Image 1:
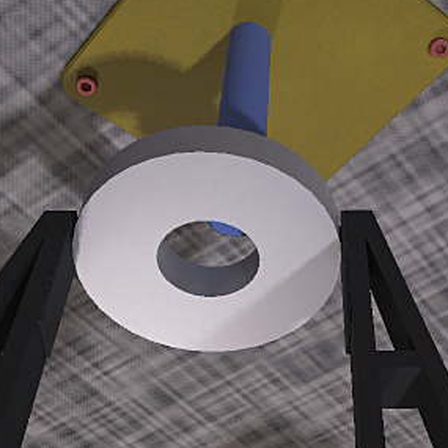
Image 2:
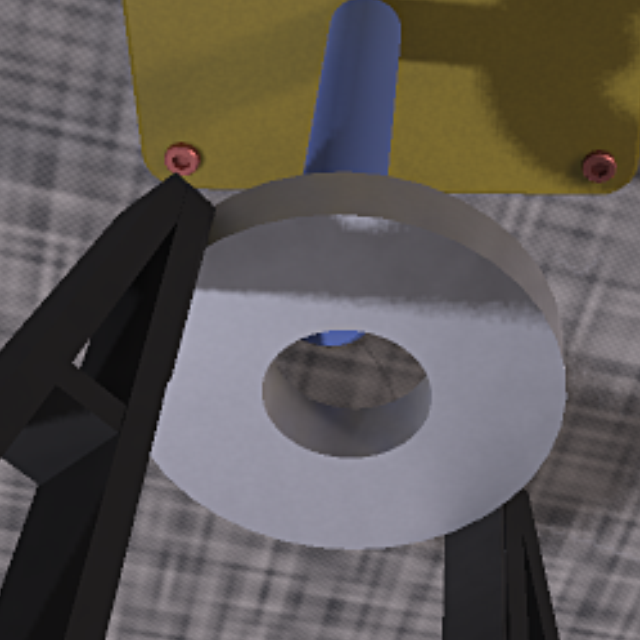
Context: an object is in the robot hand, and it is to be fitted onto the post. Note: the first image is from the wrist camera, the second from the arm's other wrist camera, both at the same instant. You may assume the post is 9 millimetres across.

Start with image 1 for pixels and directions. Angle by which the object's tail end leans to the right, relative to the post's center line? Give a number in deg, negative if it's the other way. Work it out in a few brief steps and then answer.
Leading end at (212, 230)
10 mm back along its center line: (206, 275)
If it were straight, that would be at (206, 275)
The difference has a component of 0.0 px to the right
At about 6.94 px/mm, that's 0.0 / 6.94 = 0.0 mm
Its tail end leans asin(0.0 / 10) = 0° that way
Answer: 0
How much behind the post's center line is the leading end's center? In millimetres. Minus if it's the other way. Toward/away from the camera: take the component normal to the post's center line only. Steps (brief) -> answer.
Image 1: leading end at (212, 230), post at (234, 218)
Image 2: leading end at (352, 347), post at (326, 315)
Let g be the gap along the axis, d the offset away from image 1's camera, and s the offset to the right in image 1
s ≈ -3.2 mm
In image 1 it looks 2.0 mm out along the axis: 0.64 g + 0.77 d + 0.01 s = 2.0
In image 2 it looks 2.7 mm out along the axis: 0.63 g - 0.51 d - 0.59 s = 2.7
Solving: g = 2.0 mm, d = 0.9 mm
Answer: +0.9
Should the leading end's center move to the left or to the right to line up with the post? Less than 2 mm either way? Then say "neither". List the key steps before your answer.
Leading end at (212, 230), post at (234, 218)
Gap along the axis ≈ 2.0 mm
Pushed straight on, it lands at (213, 221)
Its miss has a component of 20.6 px to the left
Scale that way ≈ 6.45 px/mm
Offset = 20.6 / 6.45 = 3.2 mm
Answer: Right
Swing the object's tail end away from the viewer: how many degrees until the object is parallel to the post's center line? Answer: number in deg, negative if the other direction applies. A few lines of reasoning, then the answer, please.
If it were straight, the object would be seen about 41° from end-on
It's seen about 41° from end-on
Its tail end leans 41 - 41 = 0°
Answer: 0
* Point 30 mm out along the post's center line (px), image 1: (220, 368)
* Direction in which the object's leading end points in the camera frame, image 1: [-0.04, -0.57, 0.82]
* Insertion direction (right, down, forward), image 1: [-0.04, -0.57, 0.82]
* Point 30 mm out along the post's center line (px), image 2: (293, 559)
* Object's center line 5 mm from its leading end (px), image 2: (348, 383)
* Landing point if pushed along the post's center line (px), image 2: (354, 333)
